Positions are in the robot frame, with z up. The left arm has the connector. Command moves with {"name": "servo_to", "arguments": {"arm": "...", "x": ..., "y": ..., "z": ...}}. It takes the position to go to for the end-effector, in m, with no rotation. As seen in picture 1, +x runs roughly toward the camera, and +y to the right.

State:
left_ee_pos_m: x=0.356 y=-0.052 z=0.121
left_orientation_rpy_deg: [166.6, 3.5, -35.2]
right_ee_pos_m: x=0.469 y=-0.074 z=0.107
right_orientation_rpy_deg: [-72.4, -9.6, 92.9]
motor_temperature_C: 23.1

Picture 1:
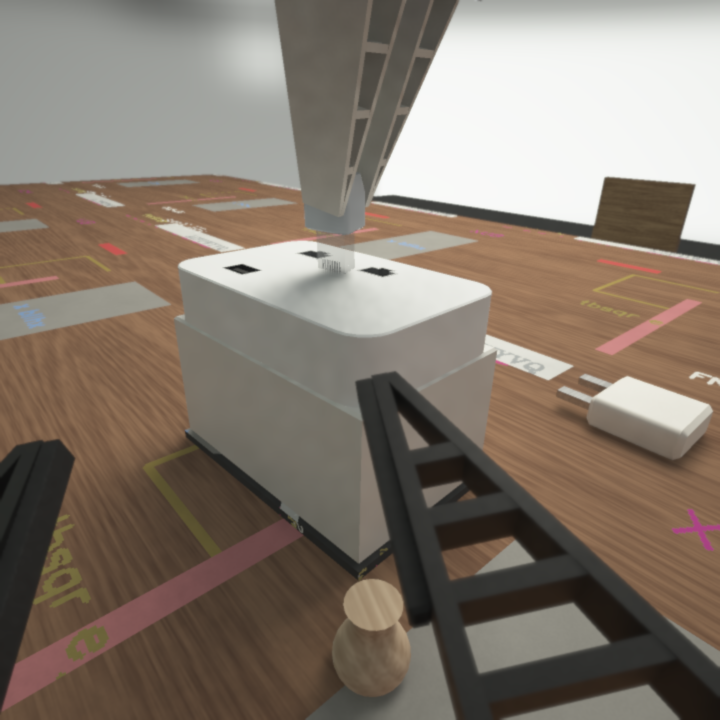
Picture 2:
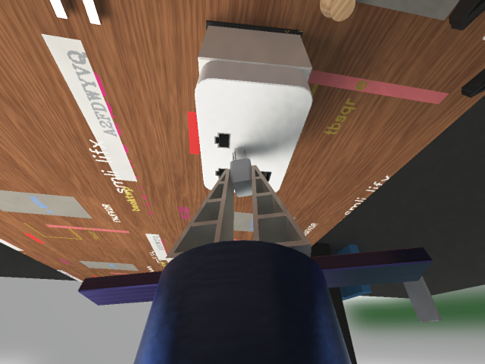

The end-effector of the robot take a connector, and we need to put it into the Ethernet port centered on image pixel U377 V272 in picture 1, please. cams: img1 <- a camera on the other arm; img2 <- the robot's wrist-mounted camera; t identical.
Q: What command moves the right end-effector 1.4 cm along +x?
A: {"name": "servo_to", "arguments": {"arm": "right", "x": 0.483, "y": -0.074, "z": 0.107}}
